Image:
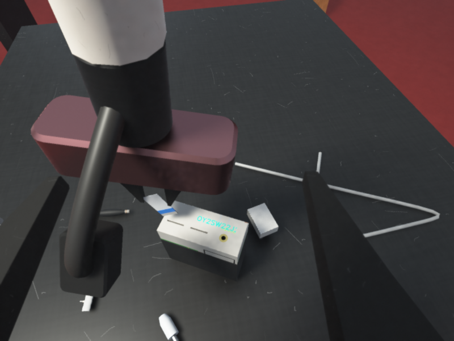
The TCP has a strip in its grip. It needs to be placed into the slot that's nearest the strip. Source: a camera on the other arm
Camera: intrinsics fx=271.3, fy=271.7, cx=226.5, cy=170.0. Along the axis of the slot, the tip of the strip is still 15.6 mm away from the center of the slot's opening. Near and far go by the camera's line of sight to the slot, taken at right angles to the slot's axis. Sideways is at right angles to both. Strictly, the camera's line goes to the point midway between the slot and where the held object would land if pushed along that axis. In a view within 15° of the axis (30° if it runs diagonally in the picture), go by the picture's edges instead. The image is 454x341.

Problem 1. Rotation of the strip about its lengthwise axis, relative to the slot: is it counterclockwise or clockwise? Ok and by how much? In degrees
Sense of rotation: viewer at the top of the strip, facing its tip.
counterclockwise, 14°

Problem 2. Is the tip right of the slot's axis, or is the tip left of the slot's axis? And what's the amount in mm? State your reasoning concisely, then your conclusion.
Tip at [170, 214], slot at [175, 222]
Gap along the axis ≈ 15.6 mm
Pushed straight in, it lands at [173, 221]
Its miss has a component of 1.9 px left
Scale that way ≈ 0.98 px/mm
Offset = 1.9 / 0.98 = 1.9 mm
=> left, 1.9 mm

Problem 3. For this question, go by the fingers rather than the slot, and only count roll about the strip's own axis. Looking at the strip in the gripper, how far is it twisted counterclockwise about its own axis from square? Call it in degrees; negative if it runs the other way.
-1

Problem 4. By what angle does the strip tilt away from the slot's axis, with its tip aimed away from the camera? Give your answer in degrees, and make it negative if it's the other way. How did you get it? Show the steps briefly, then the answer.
Tip at [170, 214]
30 mm back along its center line: [151, 197]
If it were straight, that would be at [164, 198]
The difference has a component of 7.2 px away from the camera
At about 0.9 px/mm, that's 7.2 / 0.9 = 8.0 mm
Its top leans asin(8.0 / 30) = 15° that way, so its tip points toward the camera
=> -15

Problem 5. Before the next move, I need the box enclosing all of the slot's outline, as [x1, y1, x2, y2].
[167, 219, 184, 225]

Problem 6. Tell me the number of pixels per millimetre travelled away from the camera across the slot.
0.8

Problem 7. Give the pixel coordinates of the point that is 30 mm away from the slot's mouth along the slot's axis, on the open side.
[170, 208]
